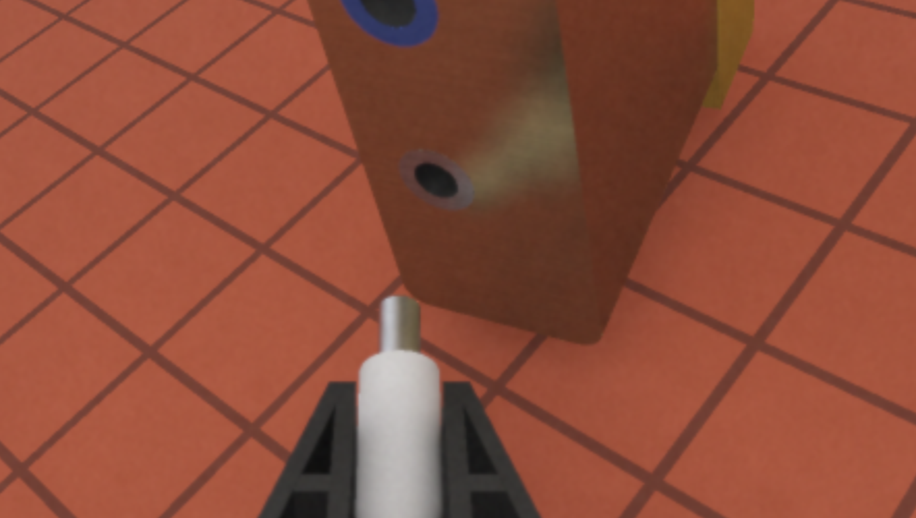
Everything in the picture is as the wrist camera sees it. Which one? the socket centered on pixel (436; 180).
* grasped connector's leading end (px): [399, 303]
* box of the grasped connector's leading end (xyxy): [385, 294, 413, 312]
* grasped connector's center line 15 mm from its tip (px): [399, 401]
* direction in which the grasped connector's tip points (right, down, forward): [0.00, -0.72, 0.70]
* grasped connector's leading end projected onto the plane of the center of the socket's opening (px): [432, 248]
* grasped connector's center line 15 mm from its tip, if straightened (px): [345, 395]
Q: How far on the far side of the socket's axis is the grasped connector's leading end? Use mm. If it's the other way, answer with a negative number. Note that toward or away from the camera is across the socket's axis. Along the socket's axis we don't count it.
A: 14.0
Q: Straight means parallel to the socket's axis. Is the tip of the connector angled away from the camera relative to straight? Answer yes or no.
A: yes
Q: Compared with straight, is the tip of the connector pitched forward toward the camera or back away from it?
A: The tip is pitched back away from the camera.
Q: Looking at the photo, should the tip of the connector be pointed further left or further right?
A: It should be pointed further right.
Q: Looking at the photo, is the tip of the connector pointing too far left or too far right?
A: It's pointing too far left.
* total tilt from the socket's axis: 27°
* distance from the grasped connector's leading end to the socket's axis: 14.6 mm
